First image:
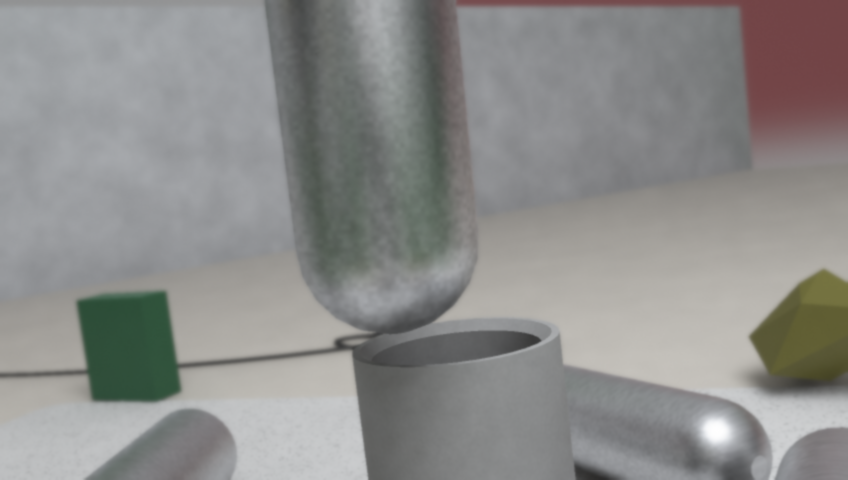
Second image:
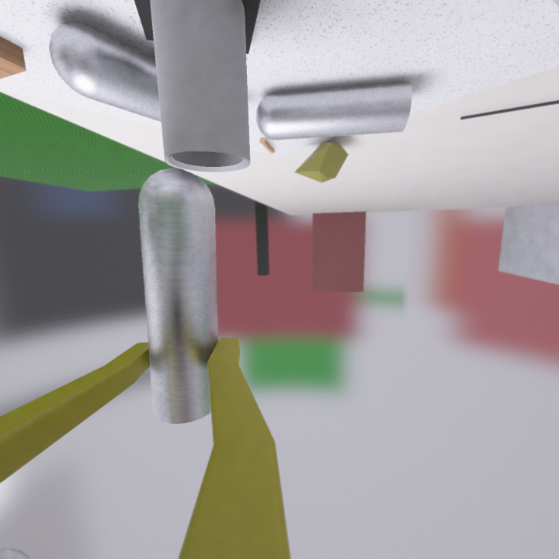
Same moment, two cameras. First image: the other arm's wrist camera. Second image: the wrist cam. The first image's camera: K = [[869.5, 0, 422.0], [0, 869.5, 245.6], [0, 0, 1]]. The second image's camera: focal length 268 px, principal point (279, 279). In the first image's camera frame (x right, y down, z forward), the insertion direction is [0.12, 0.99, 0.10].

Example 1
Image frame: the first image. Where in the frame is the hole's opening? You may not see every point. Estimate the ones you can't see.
(455, 339)
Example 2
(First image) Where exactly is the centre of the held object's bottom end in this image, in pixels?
(397, 329)
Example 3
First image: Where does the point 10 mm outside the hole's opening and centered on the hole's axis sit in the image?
(448, 287)
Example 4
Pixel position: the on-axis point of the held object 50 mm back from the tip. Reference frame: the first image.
(364, 30)
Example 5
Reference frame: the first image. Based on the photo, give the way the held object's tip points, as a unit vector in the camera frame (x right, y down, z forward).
[0.10, 0.99, 0.14]
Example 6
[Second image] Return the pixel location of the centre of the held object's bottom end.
(176, 170)
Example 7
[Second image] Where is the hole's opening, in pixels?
(209, 163)
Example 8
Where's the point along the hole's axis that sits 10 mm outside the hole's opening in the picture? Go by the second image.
(210, 185)
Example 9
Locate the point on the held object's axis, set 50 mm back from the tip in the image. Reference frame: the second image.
(182, 285)
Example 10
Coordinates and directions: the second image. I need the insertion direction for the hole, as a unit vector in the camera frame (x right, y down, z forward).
[-0.02, -0.99, -0.17]
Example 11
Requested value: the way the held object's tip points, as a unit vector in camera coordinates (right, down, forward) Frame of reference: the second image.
[0.02, -0.99, -0.17]
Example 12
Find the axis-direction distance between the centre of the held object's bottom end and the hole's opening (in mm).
6.3 mm
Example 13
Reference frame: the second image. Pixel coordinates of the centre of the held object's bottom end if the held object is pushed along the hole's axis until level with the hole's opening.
(175, 154)
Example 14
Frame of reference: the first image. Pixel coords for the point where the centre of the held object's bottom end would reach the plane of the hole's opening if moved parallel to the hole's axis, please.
(402, 365)
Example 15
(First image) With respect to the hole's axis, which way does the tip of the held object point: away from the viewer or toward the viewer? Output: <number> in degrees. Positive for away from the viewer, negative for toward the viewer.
2
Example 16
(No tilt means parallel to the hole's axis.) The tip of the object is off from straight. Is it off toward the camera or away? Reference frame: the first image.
away
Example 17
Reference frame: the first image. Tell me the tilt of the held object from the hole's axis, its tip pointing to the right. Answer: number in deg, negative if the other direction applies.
-1
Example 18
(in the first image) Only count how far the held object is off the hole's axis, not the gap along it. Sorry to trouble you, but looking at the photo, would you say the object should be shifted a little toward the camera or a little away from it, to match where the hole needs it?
away
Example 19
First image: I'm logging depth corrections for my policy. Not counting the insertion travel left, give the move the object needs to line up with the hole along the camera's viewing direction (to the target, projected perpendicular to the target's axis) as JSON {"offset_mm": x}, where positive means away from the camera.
{"offset_mm": 15.5}
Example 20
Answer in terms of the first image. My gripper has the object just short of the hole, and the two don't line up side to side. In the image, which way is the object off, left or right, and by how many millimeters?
Left, 10.0 mm
